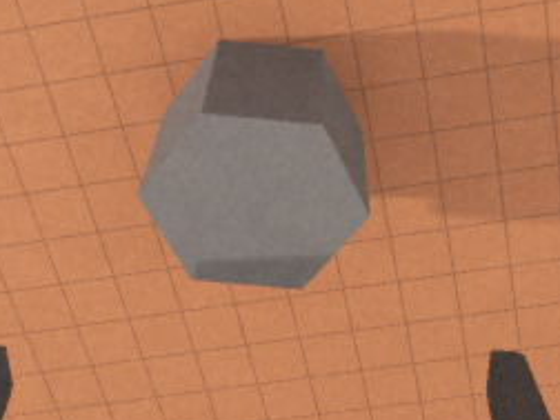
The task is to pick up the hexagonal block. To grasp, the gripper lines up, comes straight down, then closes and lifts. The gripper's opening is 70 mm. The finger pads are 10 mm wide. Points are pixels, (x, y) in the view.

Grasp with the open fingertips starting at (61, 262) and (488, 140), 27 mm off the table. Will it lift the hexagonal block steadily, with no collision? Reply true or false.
false
